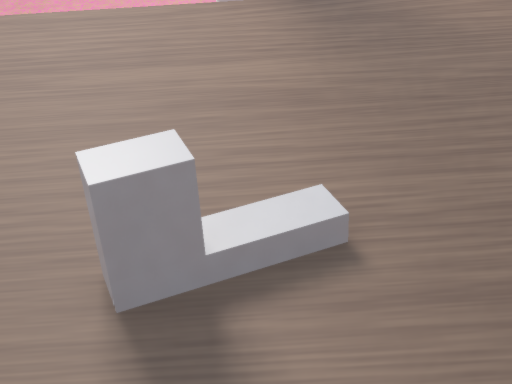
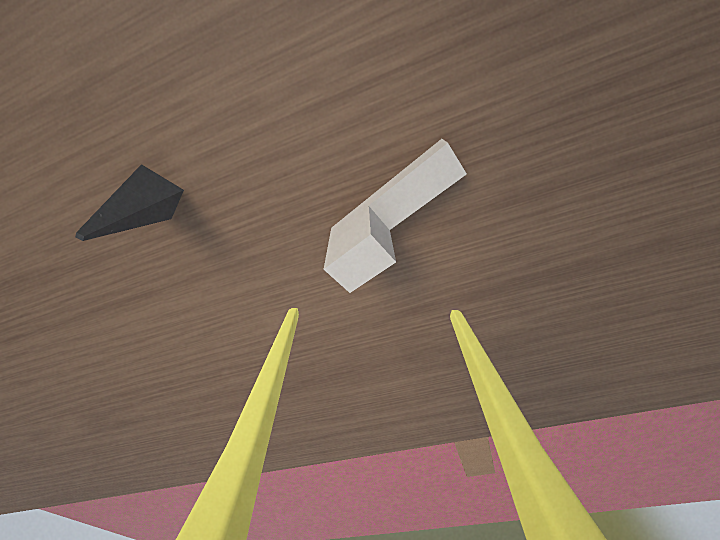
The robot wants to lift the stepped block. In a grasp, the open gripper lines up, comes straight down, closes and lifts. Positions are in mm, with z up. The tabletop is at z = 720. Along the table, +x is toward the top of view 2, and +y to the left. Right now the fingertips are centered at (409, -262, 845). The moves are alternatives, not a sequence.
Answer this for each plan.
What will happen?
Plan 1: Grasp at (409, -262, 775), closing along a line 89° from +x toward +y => A finger catches its edge, and pushes it aside.
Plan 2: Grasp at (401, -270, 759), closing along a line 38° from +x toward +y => It's held firmly, and lifts cleanly.
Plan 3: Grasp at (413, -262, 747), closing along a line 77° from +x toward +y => It slips out as the fingers close.
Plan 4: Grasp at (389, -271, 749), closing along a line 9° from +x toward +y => It slips out as the fingers close.
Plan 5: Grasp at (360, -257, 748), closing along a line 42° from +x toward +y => A finger hits the stepped block on the way in.
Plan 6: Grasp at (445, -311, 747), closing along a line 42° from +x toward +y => The fingers miss it, and close on air.
